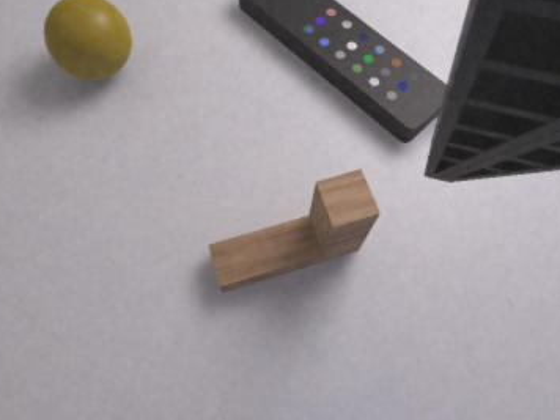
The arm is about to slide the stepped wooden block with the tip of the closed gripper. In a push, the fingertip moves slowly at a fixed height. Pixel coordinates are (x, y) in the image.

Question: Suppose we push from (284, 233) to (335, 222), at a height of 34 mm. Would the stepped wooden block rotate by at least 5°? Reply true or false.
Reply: false

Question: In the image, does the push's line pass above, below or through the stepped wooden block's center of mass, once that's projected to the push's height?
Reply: Through it

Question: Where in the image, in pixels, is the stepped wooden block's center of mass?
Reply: (309, 233)

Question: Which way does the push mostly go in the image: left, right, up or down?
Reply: right
